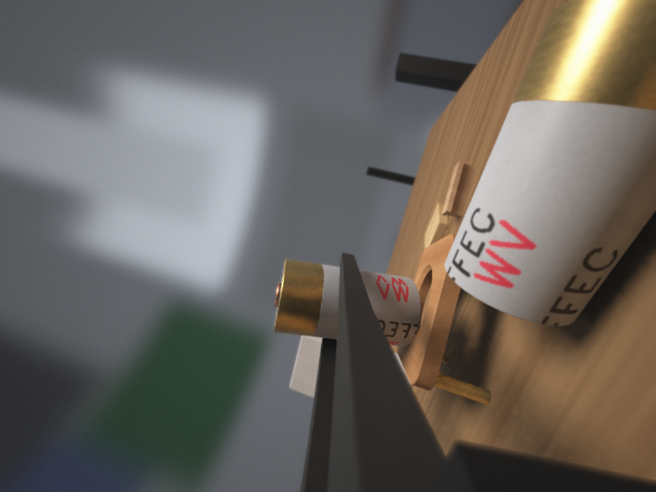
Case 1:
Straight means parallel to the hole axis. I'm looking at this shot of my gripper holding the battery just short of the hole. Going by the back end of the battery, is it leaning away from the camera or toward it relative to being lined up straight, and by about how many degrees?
Toward the camera, 18.1°

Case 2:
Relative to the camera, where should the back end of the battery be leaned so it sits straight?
Away from the camera

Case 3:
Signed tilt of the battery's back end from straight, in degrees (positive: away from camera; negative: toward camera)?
-18.1°

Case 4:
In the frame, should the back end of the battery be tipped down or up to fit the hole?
up

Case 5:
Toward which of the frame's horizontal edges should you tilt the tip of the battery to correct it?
Toward the bottom edge

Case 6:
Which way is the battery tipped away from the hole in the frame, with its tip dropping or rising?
rising

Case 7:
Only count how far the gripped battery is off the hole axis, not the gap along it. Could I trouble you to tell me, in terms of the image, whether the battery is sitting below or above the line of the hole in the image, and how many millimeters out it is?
Below, 6.0 mm

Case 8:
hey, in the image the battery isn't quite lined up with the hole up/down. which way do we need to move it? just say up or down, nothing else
up
